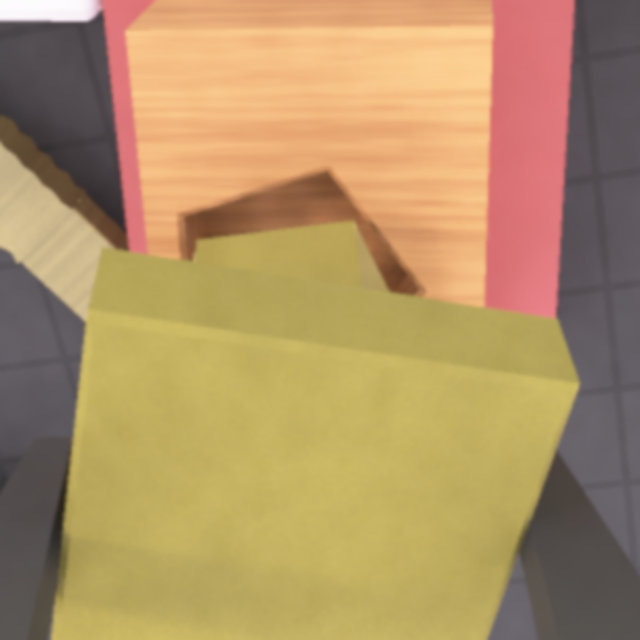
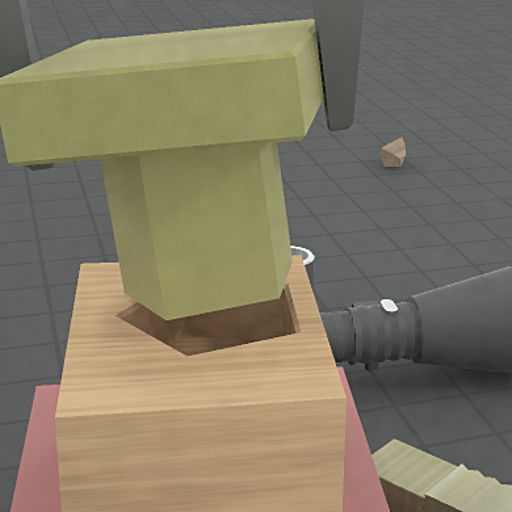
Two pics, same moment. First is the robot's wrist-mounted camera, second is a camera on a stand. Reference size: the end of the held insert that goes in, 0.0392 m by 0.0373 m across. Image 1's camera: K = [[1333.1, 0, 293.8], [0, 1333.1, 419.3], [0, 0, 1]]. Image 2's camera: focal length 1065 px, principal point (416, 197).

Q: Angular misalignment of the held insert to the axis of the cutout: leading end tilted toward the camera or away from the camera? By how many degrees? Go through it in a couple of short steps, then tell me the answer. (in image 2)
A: If it were straight, the held insert would be seen about 66° from end-on
It's seen about 71° from end-on
Its back end leans 71 - 66 = 5° away from the camera, so its leading end points toward the camera
=> 5° toward

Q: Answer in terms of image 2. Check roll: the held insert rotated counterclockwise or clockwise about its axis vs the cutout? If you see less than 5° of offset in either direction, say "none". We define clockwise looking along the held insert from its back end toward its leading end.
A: Clockwise

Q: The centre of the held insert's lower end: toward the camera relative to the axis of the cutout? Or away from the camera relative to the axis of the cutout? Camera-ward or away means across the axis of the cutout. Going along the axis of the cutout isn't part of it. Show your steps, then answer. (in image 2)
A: Image 2: leading end at (213, 285), cutout at (215, 310)
Image 1: leading end at (289, 323), cutout at (290, 290)
Let g be the gap along the axis, d the offset away from image 2's camera, and s the offset to the right in image 2
s ≈ -0.4 mm
In image 2 it looks 5.8 mm out along the axis: 0.9 g + 0.44 d = 5.8
In image 1 it looks 5.2 mm out along the axis: 0.42 g + 0.88 d + 0.24 s = 5.2
Solving: g = 4.6 mm, d = 3.8 mm
=> Away

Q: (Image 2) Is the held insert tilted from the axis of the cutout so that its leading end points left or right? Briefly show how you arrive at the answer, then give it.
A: Leading end at (213, 285)
50 mm back along its center line: (179, 67)
If it were straight, that would be at (211, 70)
The difference has a component of 31.8 px left
At about 4.78 px/mm, that's 31.8 / 4.78 = 6.7 mm
Its back end leans asin(6.7 / 50) = 8° that way, so its leading end points right
=> Right
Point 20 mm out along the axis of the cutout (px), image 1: (274, 343)
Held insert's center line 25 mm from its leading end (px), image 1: (291, 411)
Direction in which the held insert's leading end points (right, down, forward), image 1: [-0.01, -0.57, 0.82]
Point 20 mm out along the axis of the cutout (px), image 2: (214, 228)
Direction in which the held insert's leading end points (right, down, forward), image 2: [0.09, 0.96, 0.27]
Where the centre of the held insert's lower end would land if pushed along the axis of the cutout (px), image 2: (213, 303)
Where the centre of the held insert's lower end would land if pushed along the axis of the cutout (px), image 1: (293, 311)
